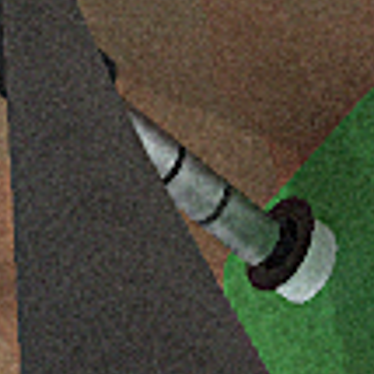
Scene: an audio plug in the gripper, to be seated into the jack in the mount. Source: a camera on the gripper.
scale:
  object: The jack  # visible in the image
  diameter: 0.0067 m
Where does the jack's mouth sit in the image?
(279, 243)
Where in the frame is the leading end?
(265, 245)
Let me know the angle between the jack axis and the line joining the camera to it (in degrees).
58°
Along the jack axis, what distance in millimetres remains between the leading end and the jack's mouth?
2.6 mm
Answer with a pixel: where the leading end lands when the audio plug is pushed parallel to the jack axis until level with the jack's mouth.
(282, 256)
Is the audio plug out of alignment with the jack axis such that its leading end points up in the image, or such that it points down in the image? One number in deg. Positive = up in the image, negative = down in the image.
-4
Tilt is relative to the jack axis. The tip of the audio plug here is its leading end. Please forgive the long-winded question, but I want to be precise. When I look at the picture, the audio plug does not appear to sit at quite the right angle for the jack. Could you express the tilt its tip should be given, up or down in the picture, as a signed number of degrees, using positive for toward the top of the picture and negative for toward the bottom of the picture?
+4°
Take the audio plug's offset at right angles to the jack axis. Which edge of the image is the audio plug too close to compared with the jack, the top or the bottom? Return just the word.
bottom
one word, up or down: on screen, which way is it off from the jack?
down
